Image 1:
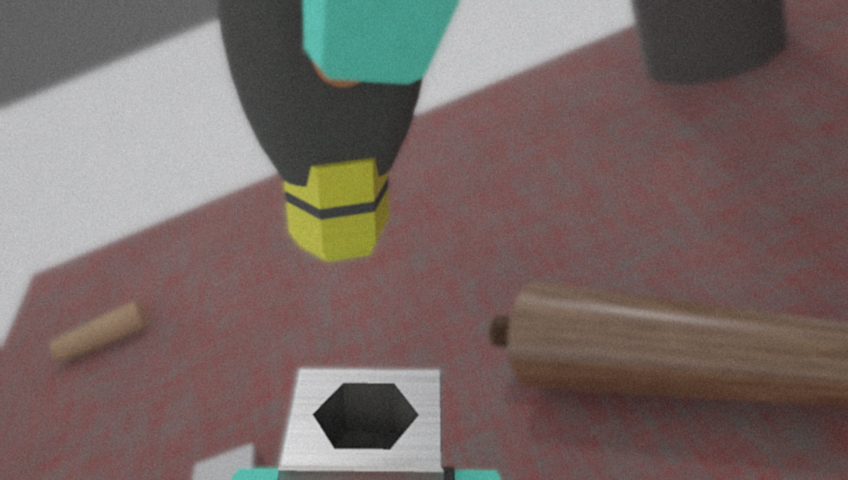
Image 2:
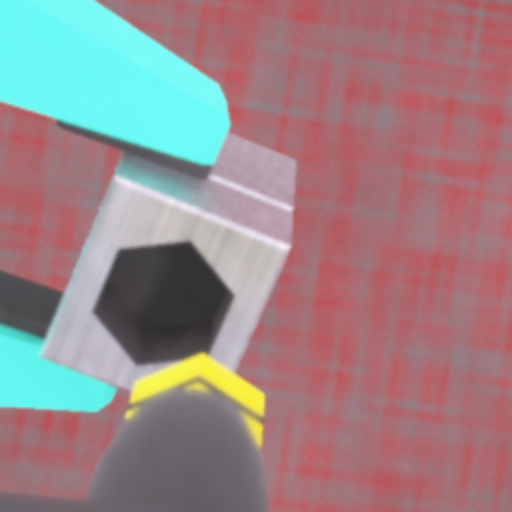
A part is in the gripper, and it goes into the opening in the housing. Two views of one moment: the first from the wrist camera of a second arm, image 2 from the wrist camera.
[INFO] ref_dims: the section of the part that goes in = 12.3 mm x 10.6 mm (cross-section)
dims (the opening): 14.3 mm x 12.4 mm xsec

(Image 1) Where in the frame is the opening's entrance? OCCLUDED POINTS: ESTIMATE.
[365, 414]
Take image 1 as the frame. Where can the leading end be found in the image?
[341, 239]
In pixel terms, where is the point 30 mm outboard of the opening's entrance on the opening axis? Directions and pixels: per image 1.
[355, 220]
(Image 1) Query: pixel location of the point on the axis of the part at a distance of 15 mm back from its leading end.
[333, 125]
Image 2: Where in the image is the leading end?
[198, 411]
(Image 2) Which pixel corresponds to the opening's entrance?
[163, 303]
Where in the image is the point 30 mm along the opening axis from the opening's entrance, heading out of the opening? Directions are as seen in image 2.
[128, 445]
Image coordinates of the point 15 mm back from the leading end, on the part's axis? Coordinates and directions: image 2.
[183, 500]
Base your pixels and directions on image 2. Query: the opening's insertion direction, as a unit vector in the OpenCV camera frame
[0.02, -0.22, 0.98]
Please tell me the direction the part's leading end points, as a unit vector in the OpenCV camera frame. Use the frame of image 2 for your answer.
[0.02, -0.22, 0.98]
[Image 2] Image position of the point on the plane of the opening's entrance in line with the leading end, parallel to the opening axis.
[217, 300]
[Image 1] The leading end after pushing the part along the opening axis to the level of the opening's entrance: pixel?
[350, 389]
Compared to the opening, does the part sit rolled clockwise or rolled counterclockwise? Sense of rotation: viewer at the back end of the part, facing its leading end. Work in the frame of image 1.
Counterclockwise
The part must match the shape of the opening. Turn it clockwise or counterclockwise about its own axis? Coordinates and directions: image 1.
Clockwise
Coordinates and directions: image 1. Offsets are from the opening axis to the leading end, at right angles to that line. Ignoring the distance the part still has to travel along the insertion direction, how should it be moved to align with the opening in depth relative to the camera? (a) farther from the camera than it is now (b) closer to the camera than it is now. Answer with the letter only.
b
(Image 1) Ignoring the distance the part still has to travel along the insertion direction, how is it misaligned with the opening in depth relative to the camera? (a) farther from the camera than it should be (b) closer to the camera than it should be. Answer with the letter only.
a
